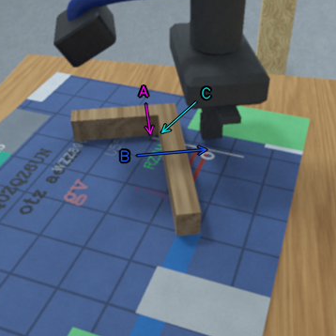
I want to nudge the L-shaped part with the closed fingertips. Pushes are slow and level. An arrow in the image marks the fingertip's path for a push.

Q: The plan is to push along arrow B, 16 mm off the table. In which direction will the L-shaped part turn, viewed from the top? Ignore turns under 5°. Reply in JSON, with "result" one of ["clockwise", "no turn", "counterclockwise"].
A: {"result": "counterclockwise"}
